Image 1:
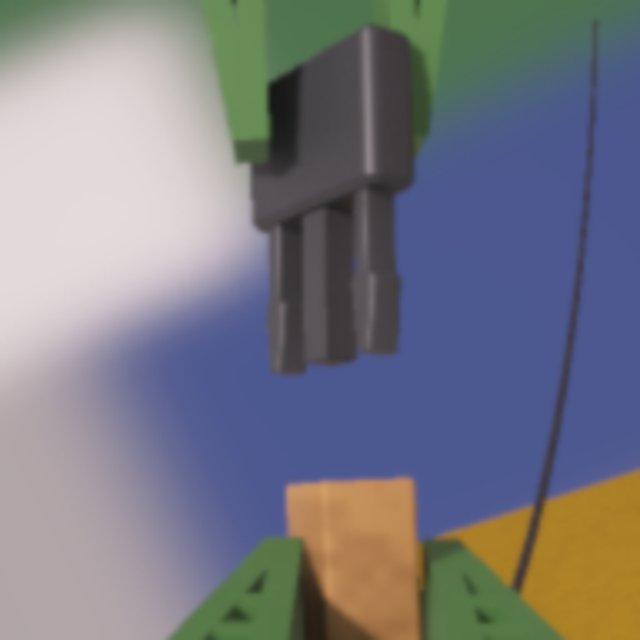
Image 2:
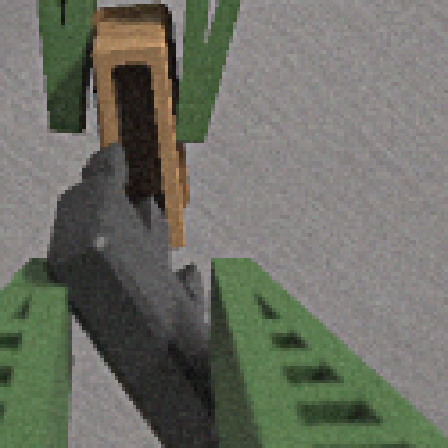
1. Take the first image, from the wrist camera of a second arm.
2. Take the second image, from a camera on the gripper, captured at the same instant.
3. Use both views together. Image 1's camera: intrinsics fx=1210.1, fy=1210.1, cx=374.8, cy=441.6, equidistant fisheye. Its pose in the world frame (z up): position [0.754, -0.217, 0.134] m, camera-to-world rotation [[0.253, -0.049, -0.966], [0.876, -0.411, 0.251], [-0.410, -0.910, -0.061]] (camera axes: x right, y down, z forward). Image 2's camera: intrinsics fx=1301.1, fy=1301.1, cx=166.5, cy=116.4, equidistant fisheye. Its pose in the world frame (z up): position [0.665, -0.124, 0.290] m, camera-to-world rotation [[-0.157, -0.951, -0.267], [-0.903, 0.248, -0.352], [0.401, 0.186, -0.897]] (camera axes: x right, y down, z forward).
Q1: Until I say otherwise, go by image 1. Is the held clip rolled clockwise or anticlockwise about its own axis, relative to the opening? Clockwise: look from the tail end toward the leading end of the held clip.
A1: anticlockwise
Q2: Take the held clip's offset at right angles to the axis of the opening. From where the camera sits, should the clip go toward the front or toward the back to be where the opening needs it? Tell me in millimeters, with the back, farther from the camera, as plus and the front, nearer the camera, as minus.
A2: -4.6 mm
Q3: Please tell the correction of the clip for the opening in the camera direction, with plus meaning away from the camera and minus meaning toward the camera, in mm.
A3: -4.6 mm
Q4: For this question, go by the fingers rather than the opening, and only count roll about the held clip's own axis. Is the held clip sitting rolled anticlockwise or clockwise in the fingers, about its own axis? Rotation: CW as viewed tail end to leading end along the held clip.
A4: anticlockwise
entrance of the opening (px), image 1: (344, 482)
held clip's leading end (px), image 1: (331, 363)
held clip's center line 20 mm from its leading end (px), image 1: (328, 209)
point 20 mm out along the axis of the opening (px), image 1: (337, 318)
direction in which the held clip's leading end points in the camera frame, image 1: [0.02, 1.00, -0.07]
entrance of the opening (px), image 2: (139, 151)
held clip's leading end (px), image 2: (146, 217)
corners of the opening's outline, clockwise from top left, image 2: (110, 65), (150, 61), (168, 234), (130, 238)
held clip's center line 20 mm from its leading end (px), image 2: (143, 279)
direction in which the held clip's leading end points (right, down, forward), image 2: [0.00, -0.30, 0.96]
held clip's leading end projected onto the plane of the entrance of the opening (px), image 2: (145, 182)
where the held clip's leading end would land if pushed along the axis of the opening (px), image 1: (336, 482)
